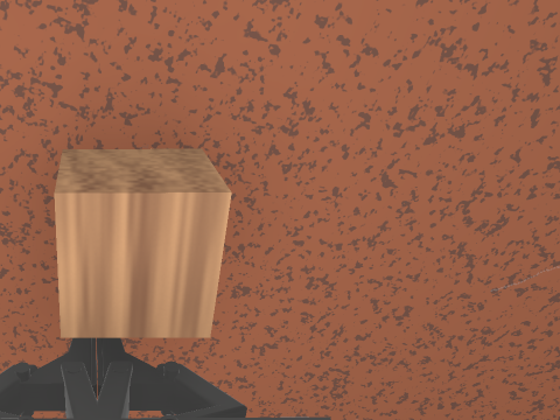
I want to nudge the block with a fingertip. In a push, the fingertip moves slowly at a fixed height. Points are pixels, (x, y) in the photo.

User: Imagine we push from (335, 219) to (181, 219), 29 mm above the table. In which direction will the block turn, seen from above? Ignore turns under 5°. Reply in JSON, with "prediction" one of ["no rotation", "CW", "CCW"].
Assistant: {"prediction": "CCW"}
